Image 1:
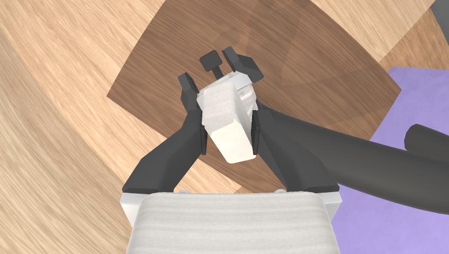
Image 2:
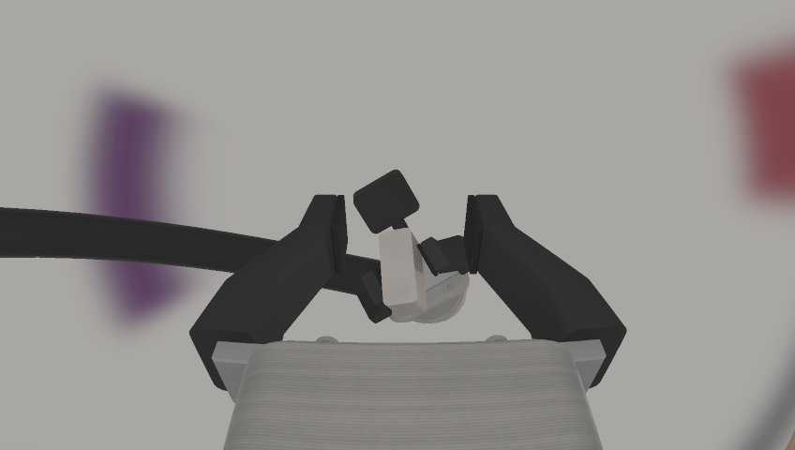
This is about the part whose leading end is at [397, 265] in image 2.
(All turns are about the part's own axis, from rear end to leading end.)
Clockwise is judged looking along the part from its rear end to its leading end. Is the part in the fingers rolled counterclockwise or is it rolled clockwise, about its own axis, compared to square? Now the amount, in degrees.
Counterclockwise, 21°
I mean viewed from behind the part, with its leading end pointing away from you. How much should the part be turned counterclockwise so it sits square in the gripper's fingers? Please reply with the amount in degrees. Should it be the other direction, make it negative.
-21
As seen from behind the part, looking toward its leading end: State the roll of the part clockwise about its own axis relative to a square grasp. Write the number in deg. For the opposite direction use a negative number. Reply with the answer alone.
-21
